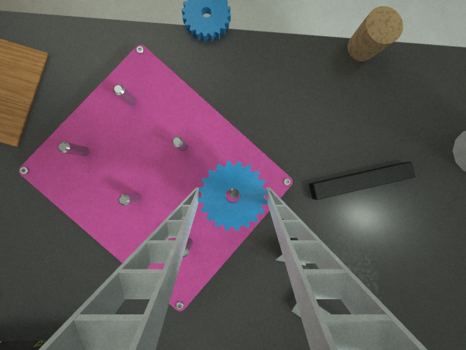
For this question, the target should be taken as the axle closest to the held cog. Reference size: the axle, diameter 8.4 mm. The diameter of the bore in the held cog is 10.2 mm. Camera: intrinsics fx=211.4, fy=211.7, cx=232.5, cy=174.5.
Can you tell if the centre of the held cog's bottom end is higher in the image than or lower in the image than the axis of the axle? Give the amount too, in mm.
0.8 mm lower
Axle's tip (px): (235, 193)
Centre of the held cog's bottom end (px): (233, 194)
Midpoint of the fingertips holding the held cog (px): (233, 191)
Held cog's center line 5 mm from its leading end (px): (233, 195)
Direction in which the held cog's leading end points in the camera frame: [0.00, 0.01, 1.00]
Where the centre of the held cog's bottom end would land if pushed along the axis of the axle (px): (232, 194)
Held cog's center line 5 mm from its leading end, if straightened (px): (233, 195)
